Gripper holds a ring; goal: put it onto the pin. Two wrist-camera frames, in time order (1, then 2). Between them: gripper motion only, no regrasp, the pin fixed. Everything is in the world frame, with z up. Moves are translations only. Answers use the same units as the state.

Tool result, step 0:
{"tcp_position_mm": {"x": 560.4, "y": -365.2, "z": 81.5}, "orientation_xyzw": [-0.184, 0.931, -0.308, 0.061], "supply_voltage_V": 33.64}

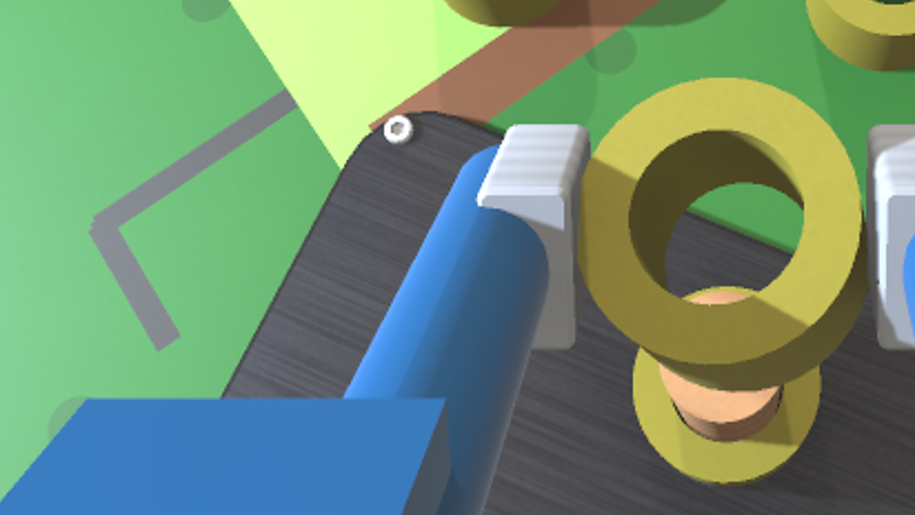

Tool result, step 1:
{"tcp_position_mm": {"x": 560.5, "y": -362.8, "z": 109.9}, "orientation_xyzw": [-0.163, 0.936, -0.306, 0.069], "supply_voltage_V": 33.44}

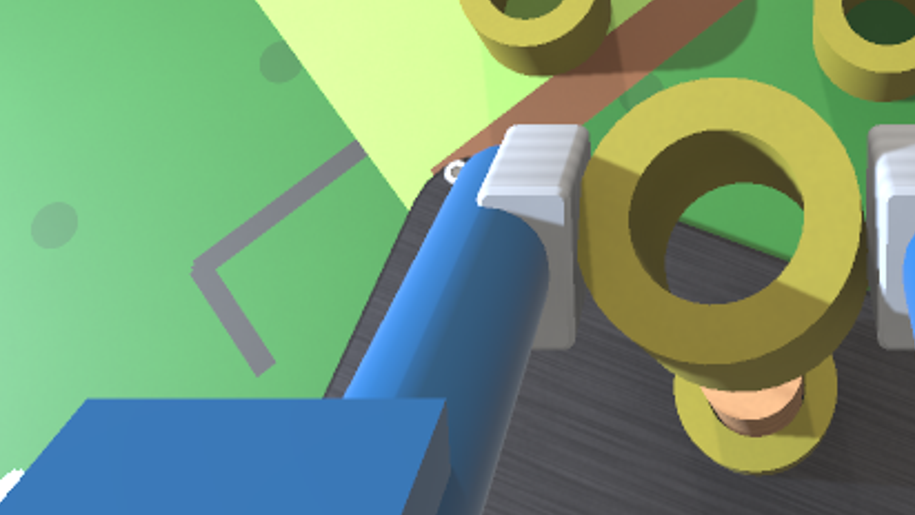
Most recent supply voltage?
33.44 V

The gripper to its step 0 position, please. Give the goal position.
{"x": 560.4, "y": -365.2, "z": 81.5}
